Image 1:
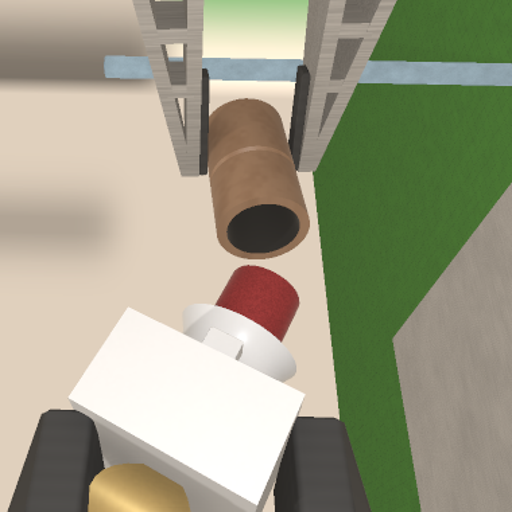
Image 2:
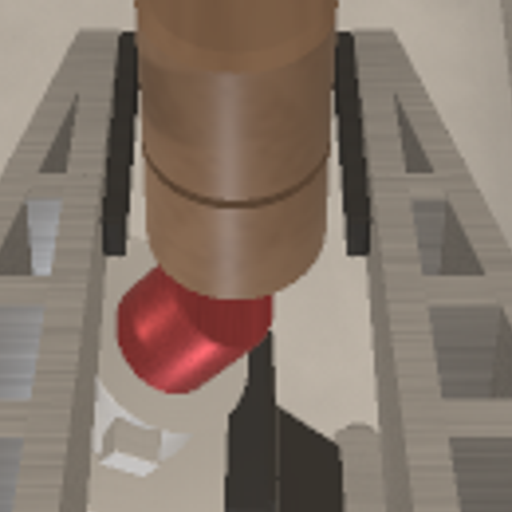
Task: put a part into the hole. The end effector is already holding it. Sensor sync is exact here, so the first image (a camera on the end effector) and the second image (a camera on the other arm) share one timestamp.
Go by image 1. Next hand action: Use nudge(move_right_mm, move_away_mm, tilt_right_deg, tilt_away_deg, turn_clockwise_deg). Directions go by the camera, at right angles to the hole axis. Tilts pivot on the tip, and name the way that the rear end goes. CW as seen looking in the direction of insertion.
nudge(1.4, -1.3, 33, -1, 0)
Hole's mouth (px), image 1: [263, 229]
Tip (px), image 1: [266, 287]
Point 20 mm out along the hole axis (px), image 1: [281, 318]
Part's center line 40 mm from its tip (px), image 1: [152, 504]
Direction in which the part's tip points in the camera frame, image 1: [0.48, -0.70, 0.53]
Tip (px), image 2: [225, 289]
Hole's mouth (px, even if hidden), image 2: [236, 223]
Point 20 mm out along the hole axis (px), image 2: [236, 346]
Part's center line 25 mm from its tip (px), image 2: [109, 381]
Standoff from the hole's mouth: 12.4 mm
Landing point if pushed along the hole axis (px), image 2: [224, 211]
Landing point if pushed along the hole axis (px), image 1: [256, 235]

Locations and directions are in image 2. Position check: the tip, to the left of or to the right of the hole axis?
Left

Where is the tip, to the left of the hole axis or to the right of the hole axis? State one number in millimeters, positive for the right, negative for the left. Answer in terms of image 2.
-1.1
